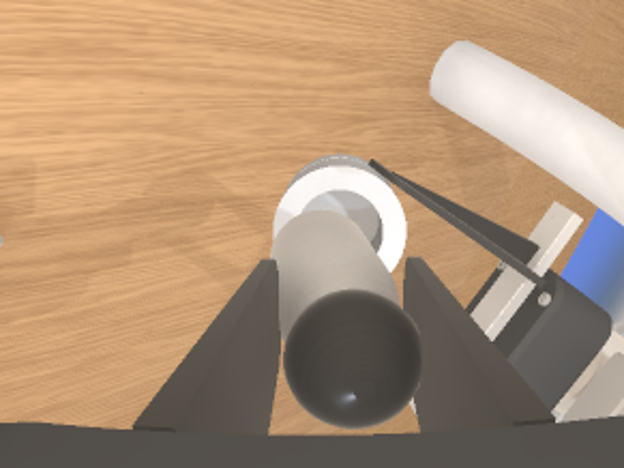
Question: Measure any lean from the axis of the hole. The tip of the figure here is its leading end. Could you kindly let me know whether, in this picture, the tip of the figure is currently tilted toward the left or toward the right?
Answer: The tip is tilted toward the left.
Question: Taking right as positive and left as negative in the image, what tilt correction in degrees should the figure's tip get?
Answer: 6.6°
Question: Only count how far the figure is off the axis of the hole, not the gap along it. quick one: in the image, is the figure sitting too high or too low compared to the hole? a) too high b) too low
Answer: a
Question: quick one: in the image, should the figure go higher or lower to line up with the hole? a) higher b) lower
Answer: b
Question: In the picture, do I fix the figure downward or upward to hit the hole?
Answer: Fix it downward in the picture.
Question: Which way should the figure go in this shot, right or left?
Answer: It should go right.
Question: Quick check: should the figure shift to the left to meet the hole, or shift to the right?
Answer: It should shift to the right.
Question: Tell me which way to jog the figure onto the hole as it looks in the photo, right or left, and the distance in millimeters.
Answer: Right, 4.8 millimeters
